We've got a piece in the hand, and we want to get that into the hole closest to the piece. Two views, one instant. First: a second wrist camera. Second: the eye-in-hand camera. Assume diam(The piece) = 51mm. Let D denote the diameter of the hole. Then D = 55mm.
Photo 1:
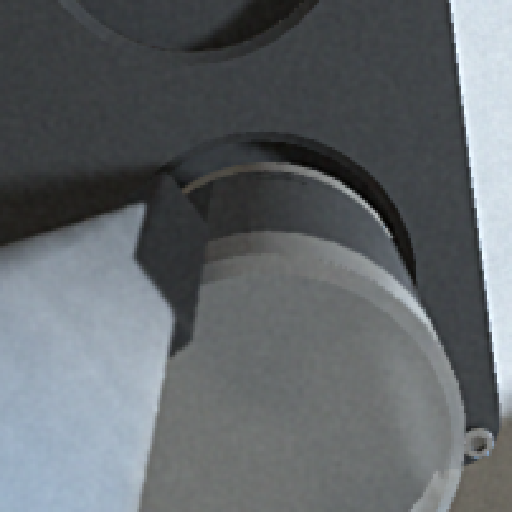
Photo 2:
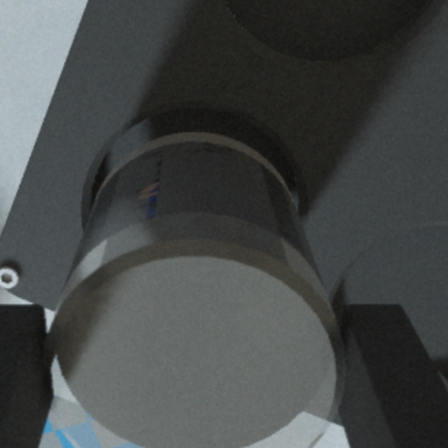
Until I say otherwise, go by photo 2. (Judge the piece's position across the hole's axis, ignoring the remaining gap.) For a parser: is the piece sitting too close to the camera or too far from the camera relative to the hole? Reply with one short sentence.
It is too far from the camera.
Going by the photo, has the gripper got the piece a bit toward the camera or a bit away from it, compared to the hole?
A bit away from the camera, 0.7 mm.
